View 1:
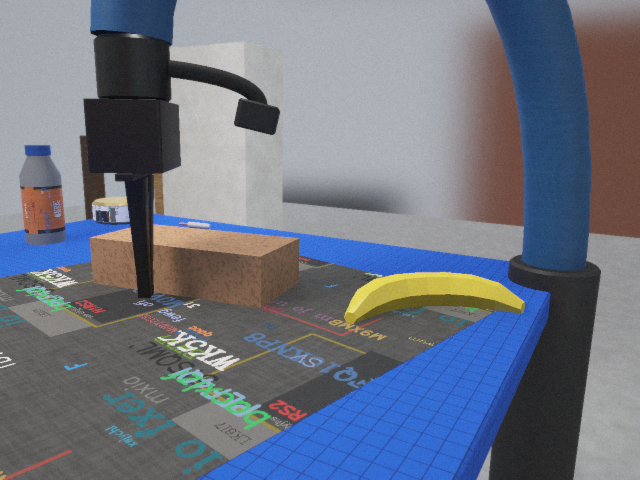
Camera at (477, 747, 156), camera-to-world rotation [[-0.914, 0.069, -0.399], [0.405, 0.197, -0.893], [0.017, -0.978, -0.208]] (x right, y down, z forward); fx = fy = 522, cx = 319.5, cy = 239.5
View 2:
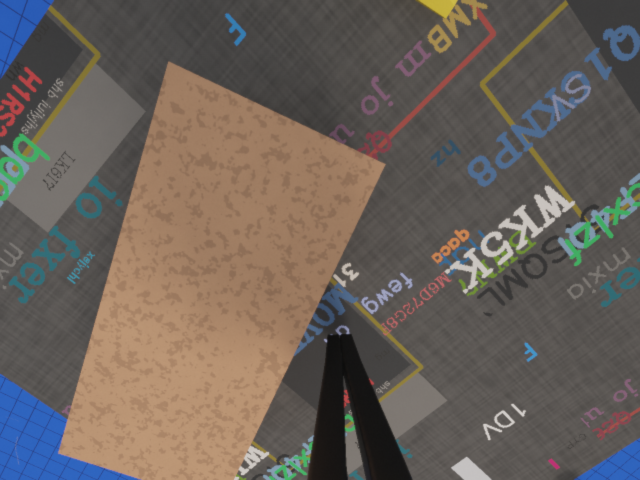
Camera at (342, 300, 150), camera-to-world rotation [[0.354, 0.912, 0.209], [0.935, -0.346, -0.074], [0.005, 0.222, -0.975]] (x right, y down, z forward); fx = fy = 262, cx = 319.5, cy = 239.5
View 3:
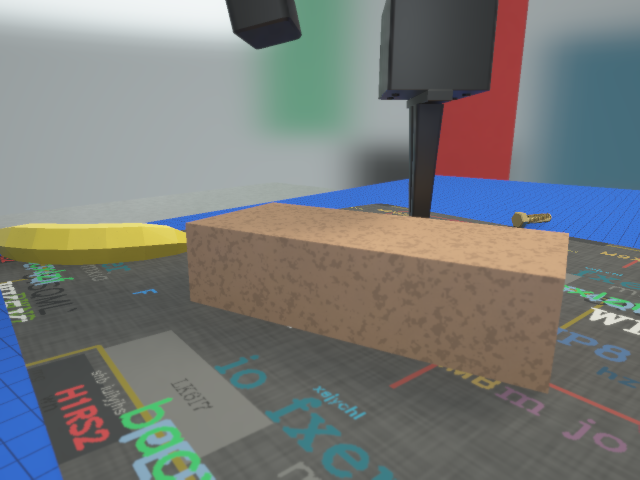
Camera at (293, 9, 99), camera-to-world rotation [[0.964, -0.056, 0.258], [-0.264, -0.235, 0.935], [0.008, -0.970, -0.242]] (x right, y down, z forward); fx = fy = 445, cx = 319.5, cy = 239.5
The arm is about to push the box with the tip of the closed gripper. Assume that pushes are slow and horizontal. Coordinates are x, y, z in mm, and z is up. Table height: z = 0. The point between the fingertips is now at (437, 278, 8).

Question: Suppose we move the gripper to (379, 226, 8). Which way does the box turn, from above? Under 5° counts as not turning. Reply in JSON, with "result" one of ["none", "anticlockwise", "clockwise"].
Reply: {"result": "none"}
